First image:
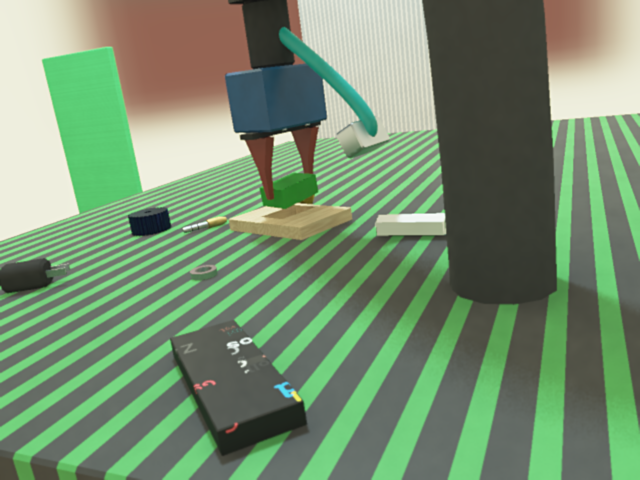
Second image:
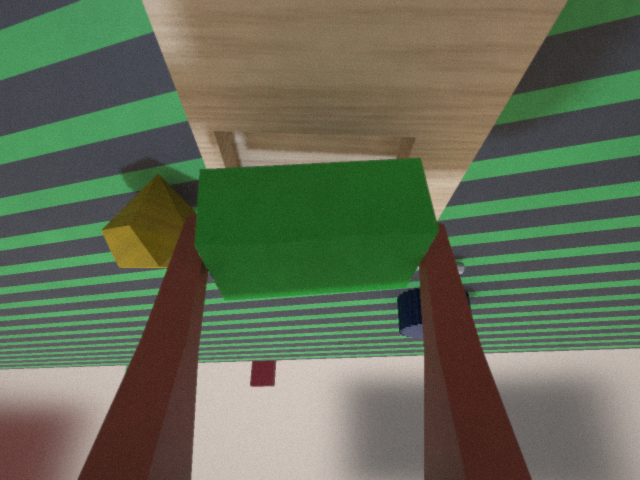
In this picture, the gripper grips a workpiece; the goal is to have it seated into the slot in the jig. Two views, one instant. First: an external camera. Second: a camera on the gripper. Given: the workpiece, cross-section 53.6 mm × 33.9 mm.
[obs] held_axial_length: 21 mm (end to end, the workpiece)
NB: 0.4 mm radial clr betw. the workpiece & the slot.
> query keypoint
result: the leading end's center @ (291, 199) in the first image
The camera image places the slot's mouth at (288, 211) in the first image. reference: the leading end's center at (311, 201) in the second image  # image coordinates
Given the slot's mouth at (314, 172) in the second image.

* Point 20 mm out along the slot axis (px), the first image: (286, 193)
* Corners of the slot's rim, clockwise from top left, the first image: (260, 216), (294, 204), (316, 206), (282, 219)
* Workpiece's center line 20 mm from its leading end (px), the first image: (287, 182)
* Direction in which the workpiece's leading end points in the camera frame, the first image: [0.16, 0.91, 0.37]
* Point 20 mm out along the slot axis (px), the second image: (312, 230)
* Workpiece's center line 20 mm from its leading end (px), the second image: (317, 266)
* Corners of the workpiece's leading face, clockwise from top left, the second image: (201, 169), (418, 157), (393, 225), (227, 235)
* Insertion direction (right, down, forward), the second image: [0.02, -0.90, 0.43]
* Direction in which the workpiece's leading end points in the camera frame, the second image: [-0.08, -0.88, 0.46]
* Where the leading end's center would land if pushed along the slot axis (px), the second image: (312, 160)
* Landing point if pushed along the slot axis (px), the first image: (293, 211)
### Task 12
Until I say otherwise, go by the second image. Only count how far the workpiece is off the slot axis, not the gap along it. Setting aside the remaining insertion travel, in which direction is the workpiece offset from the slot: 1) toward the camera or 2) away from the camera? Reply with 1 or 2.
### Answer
1
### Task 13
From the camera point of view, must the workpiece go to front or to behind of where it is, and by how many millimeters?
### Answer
To behind, 6 mm
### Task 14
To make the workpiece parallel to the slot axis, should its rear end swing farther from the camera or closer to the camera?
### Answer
Farther
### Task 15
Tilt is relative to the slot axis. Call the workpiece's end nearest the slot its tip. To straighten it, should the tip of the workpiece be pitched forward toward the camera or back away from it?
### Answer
The tip should be pitched forward toward the camera.
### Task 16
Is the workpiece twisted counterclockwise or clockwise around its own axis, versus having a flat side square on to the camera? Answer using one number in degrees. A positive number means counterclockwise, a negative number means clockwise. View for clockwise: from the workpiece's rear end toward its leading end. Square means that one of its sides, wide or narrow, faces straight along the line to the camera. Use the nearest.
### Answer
-3
